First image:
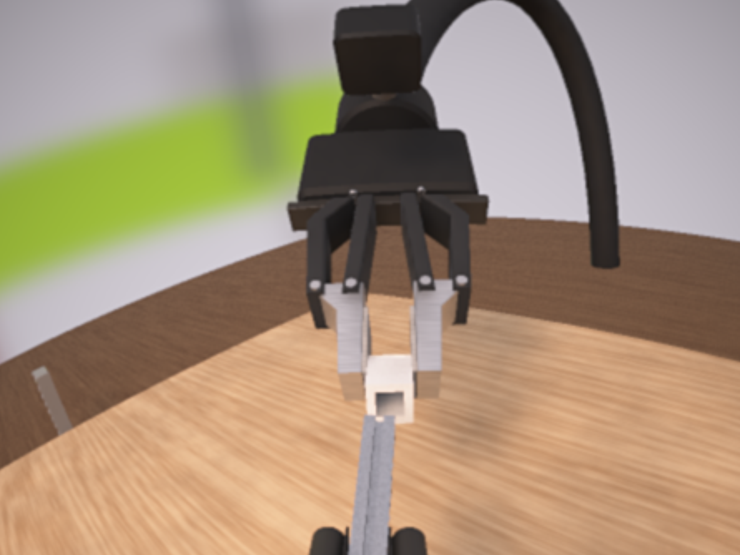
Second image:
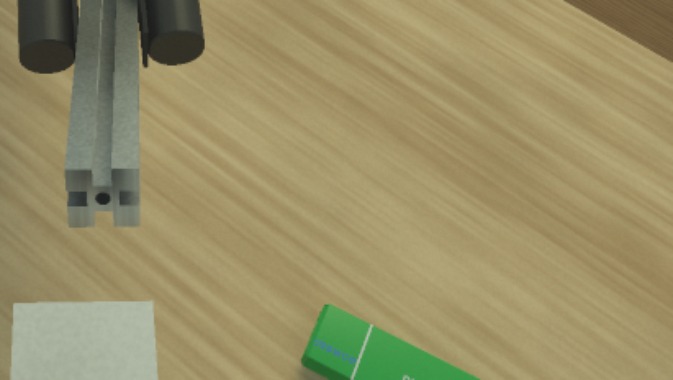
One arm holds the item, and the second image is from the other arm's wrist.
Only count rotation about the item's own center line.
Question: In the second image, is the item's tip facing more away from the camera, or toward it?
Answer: Toward

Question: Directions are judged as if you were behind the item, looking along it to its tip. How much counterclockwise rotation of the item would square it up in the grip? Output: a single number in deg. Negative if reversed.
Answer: -1
